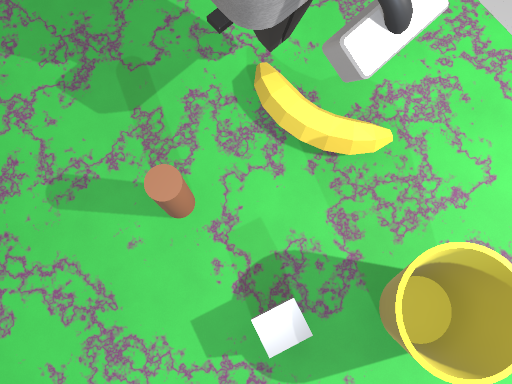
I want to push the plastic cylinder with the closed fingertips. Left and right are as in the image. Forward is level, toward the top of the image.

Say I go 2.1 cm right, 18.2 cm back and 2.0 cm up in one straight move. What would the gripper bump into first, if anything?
Nothing
